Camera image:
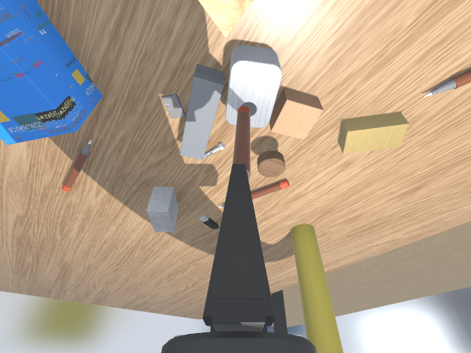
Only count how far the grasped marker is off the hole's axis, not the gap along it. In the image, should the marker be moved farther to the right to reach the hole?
Yes
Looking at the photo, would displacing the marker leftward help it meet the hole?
No
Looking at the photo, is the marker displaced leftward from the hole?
Yes
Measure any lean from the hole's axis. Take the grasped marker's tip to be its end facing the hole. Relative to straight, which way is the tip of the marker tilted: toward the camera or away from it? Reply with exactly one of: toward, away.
away
